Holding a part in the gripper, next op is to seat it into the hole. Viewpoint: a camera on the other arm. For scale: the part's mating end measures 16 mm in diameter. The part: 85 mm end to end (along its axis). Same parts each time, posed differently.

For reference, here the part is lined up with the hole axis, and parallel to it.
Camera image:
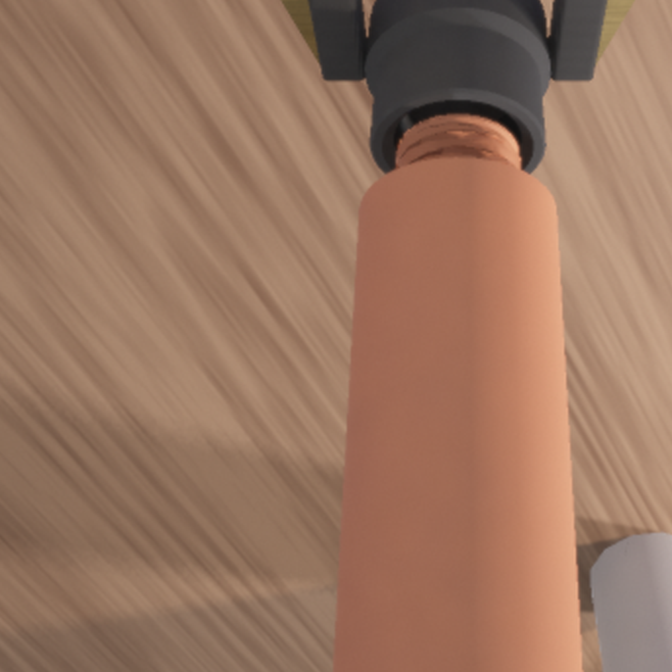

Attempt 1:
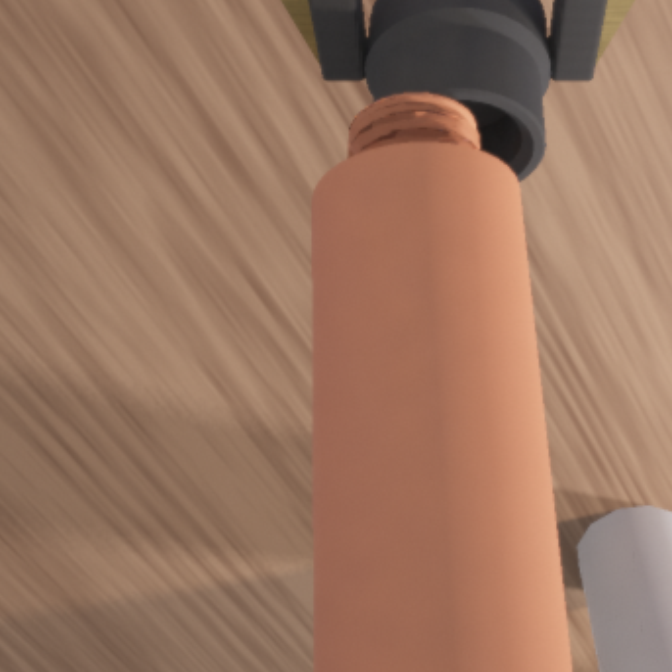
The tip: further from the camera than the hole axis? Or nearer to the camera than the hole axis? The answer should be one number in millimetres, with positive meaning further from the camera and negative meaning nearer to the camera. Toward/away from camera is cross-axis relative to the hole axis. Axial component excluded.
-6
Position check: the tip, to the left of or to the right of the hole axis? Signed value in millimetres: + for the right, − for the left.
-6

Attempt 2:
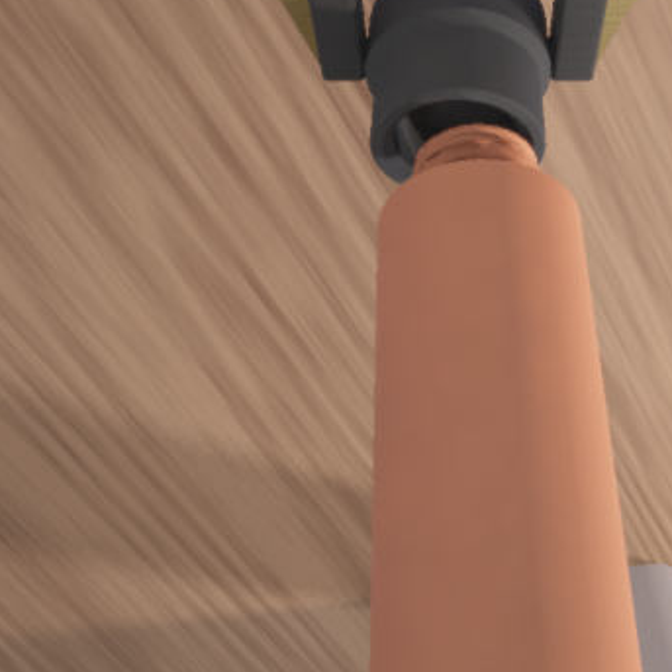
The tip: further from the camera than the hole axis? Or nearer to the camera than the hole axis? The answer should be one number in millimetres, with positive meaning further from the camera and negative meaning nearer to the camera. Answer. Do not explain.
0
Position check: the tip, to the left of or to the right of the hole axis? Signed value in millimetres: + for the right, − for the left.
2

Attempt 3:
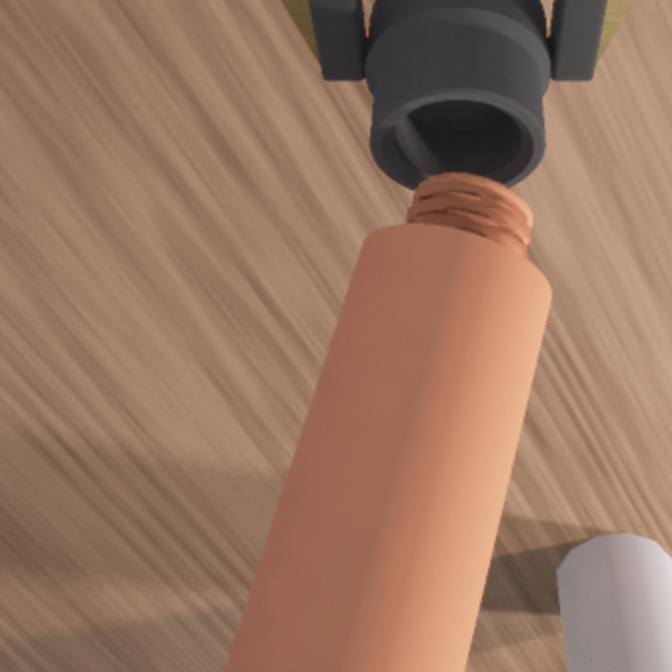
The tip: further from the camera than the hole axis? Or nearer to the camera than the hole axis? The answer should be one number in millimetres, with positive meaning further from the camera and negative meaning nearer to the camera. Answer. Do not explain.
4
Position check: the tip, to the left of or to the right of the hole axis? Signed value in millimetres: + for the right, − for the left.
2

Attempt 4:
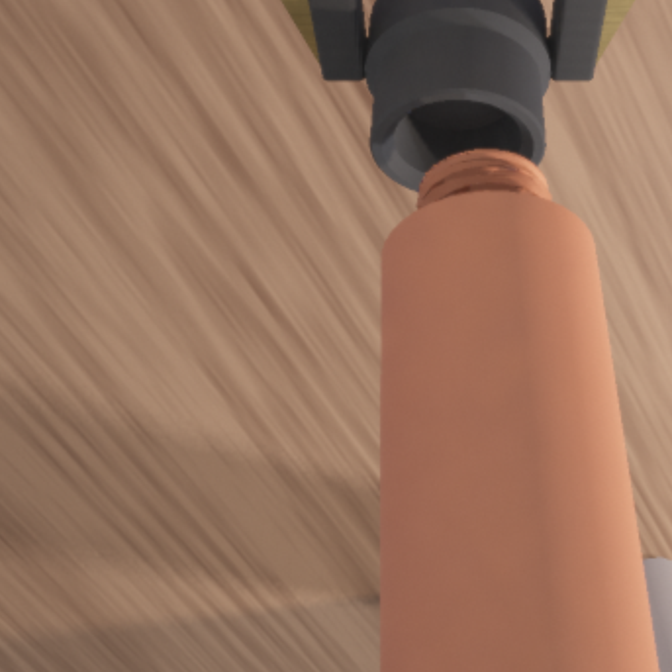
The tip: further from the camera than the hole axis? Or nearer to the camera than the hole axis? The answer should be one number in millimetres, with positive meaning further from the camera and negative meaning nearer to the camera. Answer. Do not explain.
-2
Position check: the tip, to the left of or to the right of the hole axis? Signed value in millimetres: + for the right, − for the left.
3
